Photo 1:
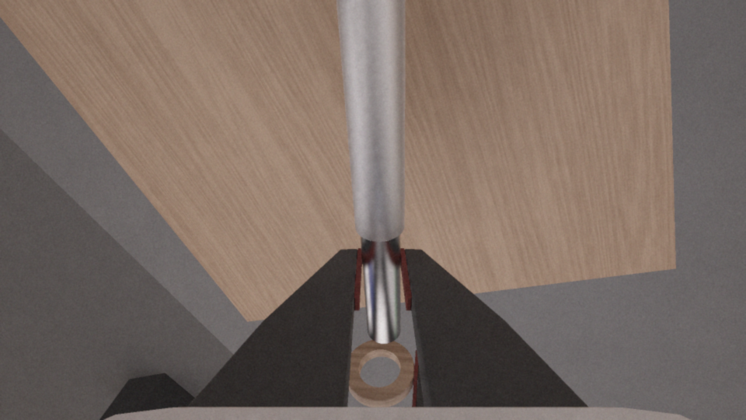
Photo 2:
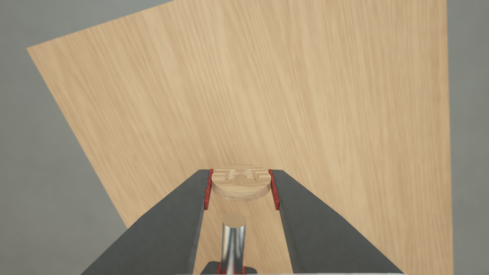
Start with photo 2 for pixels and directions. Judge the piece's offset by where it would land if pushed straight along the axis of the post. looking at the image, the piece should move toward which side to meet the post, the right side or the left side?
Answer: the left side
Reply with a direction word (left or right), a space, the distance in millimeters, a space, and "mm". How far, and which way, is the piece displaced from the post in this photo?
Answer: right 2.2 mm
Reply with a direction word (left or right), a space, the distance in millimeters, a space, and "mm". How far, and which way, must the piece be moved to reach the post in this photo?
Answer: left 2.2 mm
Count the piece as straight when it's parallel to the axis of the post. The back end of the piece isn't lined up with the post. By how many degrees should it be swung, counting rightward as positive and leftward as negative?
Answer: +3°
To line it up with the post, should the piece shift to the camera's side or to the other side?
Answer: the other side
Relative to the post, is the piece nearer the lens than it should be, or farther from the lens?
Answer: Nearer
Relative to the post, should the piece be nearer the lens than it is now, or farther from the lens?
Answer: Farther
